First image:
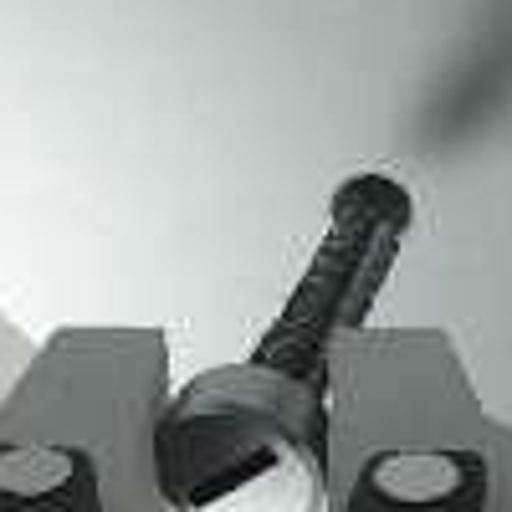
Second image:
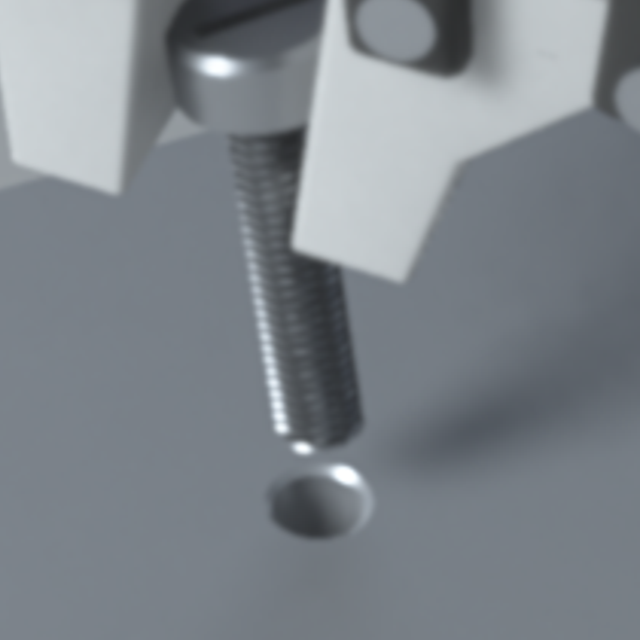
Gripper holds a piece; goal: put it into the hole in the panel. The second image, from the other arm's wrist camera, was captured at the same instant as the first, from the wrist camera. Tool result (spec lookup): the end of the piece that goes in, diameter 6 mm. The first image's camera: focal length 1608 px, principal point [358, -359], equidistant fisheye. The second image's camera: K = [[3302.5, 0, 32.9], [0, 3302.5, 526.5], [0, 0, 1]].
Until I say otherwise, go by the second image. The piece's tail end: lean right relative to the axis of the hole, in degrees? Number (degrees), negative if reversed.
-7
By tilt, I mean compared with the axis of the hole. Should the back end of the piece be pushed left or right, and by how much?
Right, 7°
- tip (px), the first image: [363, 239]
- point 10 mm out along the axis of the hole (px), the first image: [358, 270]
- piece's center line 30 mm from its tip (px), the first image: [245, 453]
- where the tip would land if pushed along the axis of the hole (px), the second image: [321, 494]
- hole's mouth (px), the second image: [318, 501]
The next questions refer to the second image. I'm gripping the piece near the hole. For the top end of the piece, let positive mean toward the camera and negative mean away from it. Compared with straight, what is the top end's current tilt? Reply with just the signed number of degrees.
-3
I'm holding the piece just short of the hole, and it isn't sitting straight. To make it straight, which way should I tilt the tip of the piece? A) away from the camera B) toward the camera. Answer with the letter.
A
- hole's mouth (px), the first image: [373, 211]
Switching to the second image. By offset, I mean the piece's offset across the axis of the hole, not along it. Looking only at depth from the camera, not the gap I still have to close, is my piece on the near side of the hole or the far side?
It's on the far side.
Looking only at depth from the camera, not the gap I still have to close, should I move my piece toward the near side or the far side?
Toward the near side.
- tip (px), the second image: [321, 426]
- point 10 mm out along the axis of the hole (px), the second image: [318, 392]
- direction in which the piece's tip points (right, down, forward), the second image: [0.18, 0.74, 0.64]
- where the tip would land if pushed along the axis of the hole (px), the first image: [372, 203]
